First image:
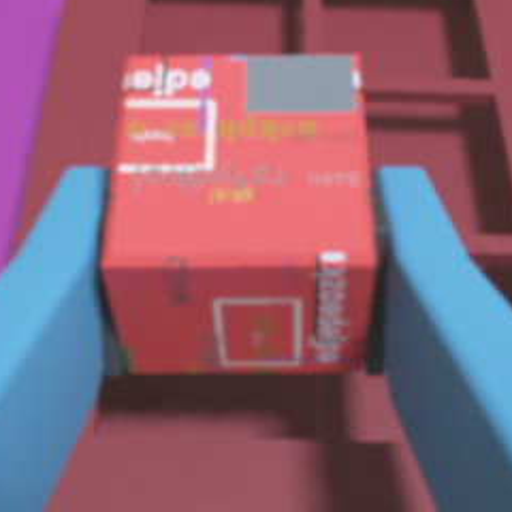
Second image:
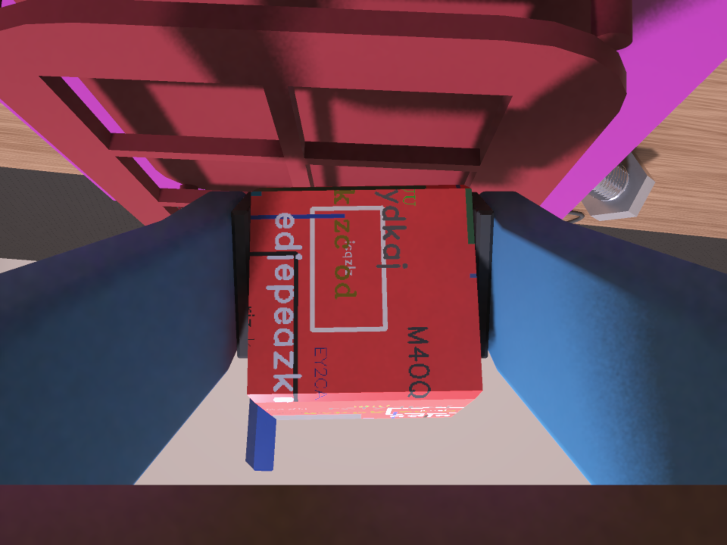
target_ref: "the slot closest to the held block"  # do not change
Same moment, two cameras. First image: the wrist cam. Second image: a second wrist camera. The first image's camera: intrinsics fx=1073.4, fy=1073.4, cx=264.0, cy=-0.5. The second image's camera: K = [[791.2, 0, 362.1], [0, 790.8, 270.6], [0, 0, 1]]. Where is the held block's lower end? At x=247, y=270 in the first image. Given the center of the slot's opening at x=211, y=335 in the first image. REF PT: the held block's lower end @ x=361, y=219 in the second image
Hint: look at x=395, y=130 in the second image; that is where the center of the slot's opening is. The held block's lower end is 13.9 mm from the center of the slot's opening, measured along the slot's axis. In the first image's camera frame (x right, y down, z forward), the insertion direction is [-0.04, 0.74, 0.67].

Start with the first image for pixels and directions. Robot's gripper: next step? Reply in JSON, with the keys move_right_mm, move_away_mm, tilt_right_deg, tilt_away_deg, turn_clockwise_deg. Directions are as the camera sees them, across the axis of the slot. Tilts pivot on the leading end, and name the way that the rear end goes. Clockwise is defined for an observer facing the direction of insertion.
{"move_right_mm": -4.7, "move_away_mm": -2.1, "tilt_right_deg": 3, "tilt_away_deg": 5, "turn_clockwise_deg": 0}
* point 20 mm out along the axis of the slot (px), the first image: x=213, y=256
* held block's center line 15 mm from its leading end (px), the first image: x=243, y=212
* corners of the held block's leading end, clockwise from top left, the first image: x=153, y=184, x=343, y=183, x=354, y=367, x=137, y=369
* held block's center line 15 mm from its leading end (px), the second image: x=362, y=313
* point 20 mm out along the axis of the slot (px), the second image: x=390, y=256
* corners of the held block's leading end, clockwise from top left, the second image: x=259, y=187, x=463, y=184, x=443, y=244, x=279, y=247
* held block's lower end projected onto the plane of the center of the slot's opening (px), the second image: x=365, y=134
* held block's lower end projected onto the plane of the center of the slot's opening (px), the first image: x=244, y=323

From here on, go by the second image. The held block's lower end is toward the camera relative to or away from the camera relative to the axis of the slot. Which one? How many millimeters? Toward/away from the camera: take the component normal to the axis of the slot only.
away, 2 mm

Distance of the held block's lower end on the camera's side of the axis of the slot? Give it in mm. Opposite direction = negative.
-2
